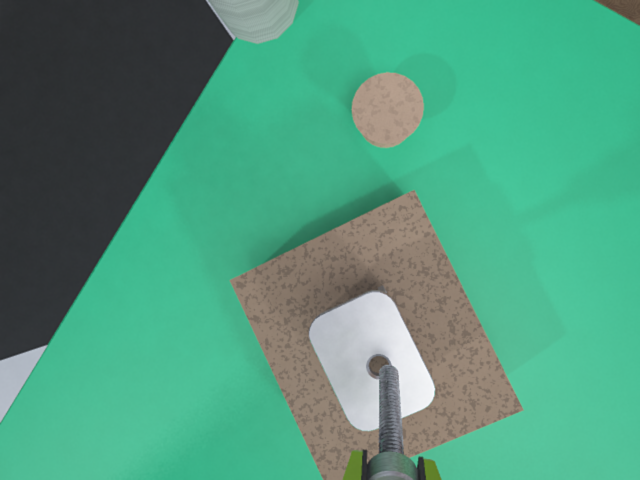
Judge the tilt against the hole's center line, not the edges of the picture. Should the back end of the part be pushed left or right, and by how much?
Right, 3°

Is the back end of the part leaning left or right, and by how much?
Left, 3°

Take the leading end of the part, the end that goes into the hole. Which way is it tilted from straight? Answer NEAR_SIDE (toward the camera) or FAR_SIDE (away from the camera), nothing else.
NEAR_SIDE

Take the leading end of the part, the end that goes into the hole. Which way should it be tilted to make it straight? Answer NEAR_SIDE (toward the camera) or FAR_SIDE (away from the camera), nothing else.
FAR_SIDE

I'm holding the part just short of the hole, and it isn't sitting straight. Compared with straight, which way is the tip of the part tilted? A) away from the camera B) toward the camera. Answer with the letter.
B

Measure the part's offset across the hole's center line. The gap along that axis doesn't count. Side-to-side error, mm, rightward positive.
3.8 mm

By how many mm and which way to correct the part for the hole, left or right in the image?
3.8 mm left

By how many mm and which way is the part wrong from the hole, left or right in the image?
3.8 mm right

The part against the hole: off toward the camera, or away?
toward the camera

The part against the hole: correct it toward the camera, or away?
away
